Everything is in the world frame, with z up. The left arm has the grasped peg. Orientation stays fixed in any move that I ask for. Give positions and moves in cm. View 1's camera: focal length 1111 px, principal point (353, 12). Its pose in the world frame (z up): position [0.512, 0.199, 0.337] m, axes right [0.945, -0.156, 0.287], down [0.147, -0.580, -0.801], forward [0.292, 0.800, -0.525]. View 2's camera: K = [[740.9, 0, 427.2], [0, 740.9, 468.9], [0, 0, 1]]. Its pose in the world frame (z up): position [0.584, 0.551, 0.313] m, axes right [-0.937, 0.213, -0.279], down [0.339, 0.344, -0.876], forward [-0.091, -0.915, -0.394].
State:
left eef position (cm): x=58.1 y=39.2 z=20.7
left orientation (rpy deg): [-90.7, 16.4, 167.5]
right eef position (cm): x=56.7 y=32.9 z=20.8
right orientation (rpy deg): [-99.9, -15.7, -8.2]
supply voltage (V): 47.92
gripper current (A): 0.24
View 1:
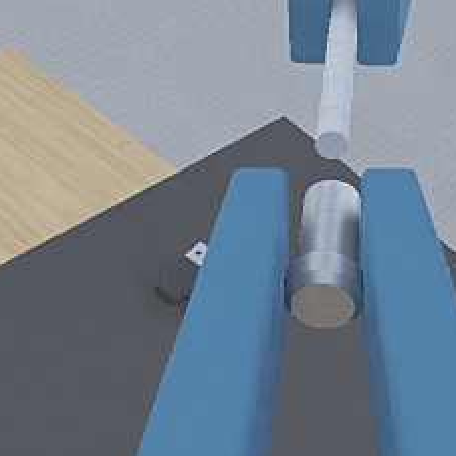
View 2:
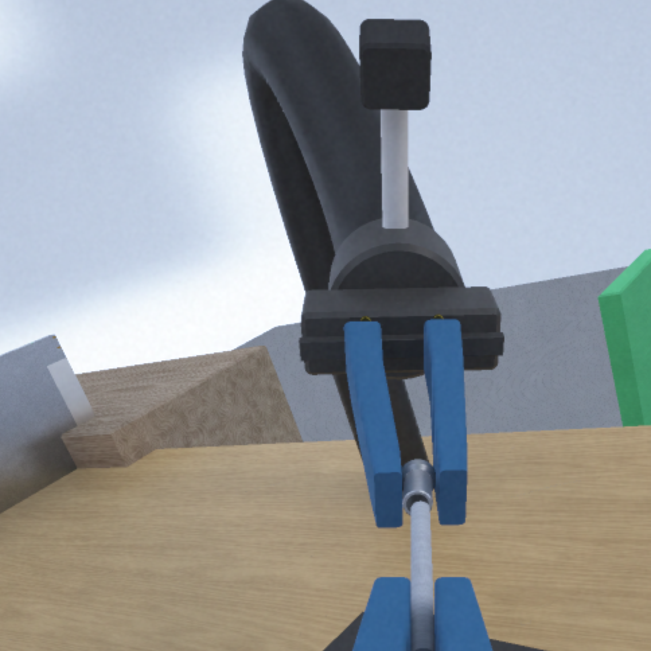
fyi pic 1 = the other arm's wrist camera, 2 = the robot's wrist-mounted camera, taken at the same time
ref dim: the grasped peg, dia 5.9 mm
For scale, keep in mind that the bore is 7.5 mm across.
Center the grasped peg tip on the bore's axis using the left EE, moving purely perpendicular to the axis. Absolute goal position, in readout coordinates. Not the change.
x=58.3 y=39.2 z=20.4
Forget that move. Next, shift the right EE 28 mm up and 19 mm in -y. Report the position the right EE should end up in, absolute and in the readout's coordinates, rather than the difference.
x=56.7 y=31.0 z=23.6
